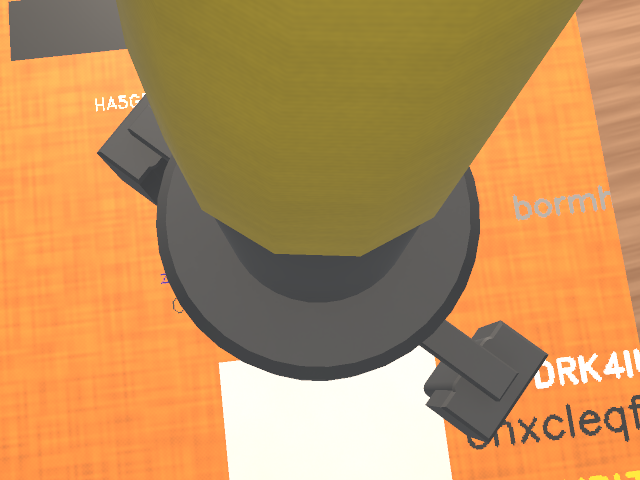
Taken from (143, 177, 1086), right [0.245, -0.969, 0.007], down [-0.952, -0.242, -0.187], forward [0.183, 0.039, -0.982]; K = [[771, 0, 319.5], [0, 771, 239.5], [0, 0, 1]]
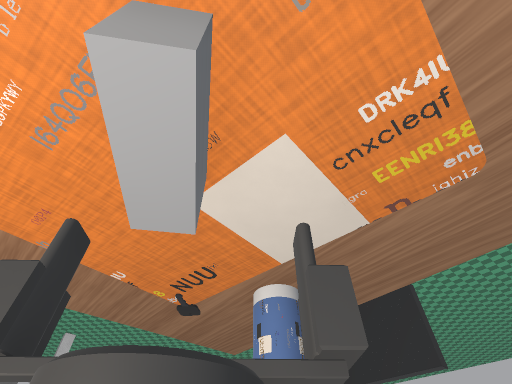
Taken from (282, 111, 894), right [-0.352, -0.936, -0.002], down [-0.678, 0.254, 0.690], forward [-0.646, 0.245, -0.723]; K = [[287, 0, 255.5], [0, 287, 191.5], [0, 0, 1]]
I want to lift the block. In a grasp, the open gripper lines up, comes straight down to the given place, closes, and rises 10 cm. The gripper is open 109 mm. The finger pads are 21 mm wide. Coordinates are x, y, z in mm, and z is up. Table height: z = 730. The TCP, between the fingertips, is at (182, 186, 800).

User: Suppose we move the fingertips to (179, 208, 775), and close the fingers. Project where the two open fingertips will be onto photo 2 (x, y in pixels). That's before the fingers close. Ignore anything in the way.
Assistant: (79, 209) and (257, 212)

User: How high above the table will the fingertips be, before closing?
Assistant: 45 mm

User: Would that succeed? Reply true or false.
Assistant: true

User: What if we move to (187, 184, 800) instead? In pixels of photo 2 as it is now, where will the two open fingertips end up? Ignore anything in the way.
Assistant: (81, 224) and (295, 228)

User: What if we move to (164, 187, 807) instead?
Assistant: (103, 261) and (302, 264)

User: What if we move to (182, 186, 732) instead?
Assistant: (128, 152) and (285, 156)

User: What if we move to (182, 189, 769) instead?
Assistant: (104, 191) and (285, 195)
